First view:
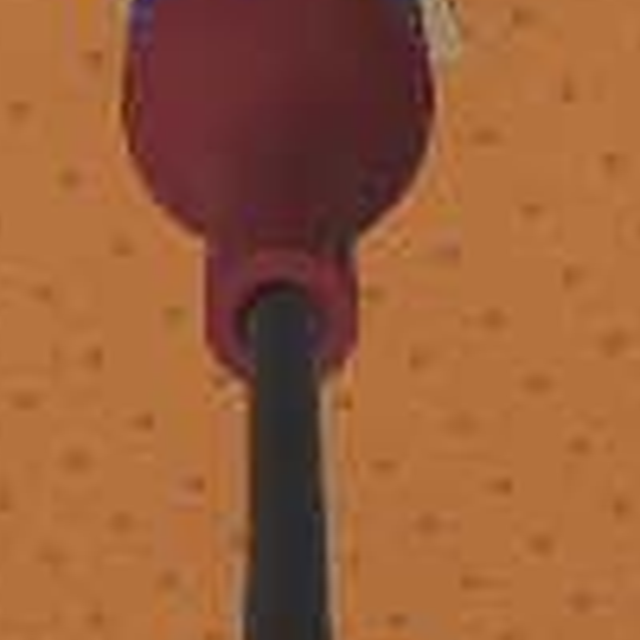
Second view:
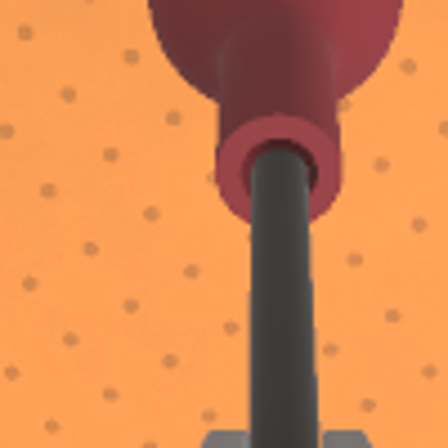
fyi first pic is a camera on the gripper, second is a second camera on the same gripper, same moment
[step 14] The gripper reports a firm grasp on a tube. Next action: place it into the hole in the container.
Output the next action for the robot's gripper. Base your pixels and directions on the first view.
It's lined up and straight, so push it straight in.
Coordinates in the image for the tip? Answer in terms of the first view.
[281, 324]
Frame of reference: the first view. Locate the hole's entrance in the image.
[281, 322]
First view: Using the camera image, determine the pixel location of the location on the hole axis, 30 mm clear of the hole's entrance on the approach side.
[284, 486]
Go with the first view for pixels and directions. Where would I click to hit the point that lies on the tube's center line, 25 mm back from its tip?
[284, 458]
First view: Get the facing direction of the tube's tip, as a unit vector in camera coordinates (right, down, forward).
[0.00, -0.46, 0.89]
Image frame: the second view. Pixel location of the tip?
[279, 175]
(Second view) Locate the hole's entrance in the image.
[279, 173]
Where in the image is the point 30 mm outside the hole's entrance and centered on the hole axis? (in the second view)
[281, 310]
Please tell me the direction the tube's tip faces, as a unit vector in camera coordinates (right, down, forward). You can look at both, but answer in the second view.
[0.00, -0.46, 0.89]
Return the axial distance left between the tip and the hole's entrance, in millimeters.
0.4 mm
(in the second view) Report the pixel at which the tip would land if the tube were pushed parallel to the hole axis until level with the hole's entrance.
[279, 173]
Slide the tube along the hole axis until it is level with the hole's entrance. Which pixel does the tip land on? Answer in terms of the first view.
[281, 322]
